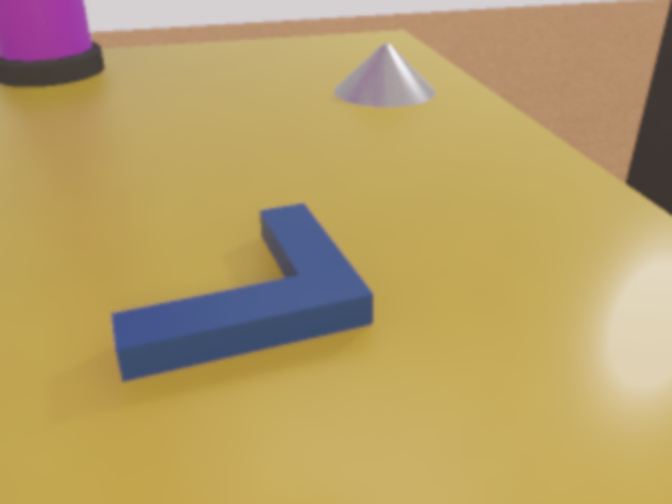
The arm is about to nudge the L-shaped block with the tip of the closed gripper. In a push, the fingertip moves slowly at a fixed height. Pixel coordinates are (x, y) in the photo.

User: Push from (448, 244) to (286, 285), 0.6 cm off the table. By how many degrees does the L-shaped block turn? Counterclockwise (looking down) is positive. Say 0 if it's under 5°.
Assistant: 0
